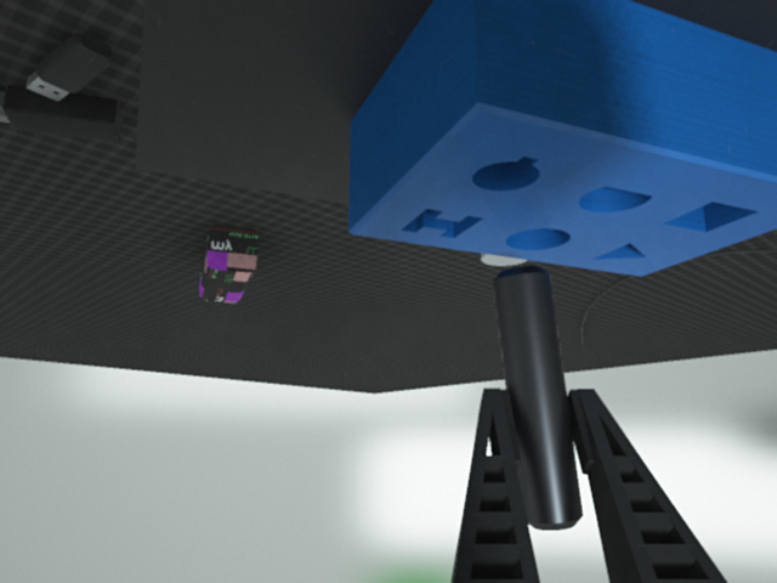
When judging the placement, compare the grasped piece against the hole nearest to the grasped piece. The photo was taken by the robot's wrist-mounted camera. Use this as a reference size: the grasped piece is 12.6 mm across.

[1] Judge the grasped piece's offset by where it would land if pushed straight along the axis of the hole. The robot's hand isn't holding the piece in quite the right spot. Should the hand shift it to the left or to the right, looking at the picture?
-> It should shift it to the right.
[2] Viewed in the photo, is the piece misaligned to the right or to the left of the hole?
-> Left
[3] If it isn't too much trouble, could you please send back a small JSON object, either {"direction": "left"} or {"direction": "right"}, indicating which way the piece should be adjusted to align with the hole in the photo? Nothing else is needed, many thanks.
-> {"direction": "right"}
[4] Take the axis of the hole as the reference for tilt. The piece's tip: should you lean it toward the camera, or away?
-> away
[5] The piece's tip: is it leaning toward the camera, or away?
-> toward
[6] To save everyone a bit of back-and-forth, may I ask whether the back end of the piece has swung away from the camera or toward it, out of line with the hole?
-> Away
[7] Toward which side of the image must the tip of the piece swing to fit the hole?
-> Right
